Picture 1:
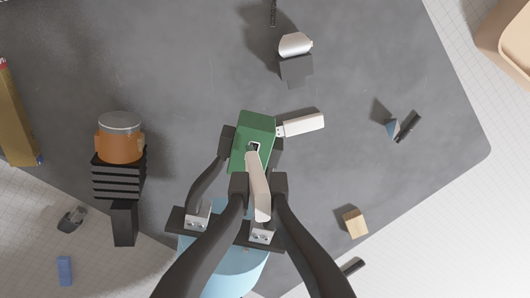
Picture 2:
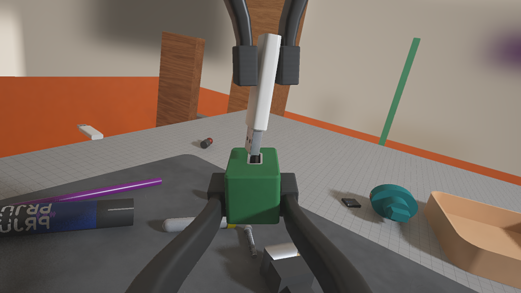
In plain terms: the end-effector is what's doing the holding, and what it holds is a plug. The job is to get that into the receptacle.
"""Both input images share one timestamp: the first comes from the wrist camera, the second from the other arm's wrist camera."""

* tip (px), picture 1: (249, 153)
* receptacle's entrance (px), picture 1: (252, 151)
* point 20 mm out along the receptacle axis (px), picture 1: (250, 170)
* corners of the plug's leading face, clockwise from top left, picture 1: (245, 145), (252, 144), (253, 162), (245, 163)
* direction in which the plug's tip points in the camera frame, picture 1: [-0.16, -0.43, 0.89]
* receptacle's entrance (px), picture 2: (255, 158)
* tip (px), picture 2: (251, 151)
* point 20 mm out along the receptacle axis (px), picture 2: (254, 117)
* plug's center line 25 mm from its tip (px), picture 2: (259, 99)
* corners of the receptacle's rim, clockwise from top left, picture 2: (250, 153), (260, 153), (260, 163), (249, 163)
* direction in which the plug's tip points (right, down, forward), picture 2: [-0.16, 0.96, 0.24]
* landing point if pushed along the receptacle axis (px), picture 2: (251, 158)
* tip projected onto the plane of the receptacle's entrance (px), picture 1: (249, 151)
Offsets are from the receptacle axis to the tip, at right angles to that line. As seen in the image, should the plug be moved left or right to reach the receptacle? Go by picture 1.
Right
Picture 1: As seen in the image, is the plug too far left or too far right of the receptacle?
Too far left
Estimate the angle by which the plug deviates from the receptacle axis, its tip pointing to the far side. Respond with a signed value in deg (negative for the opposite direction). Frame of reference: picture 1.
4
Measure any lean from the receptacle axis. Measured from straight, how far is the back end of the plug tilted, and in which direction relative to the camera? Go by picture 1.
4°, toward the camera
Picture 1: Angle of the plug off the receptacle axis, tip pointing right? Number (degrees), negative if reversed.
-10
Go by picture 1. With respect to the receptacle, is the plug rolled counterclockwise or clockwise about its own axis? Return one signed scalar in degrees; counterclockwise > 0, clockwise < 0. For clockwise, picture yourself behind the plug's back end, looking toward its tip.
14
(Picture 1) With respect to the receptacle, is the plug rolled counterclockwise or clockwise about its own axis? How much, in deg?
14° counterclockwise
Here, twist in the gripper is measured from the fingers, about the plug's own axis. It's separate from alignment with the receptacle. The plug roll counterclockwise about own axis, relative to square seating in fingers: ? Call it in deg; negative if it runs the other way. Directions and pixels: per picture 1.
0
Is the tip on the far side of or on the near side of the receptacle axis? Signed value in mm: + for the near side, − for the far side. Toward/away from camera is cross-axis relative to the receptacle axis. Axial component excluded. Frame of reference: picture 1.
0.3
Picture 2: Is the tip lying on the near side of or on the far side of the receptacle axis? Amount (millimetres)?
0.1 mm to the far side
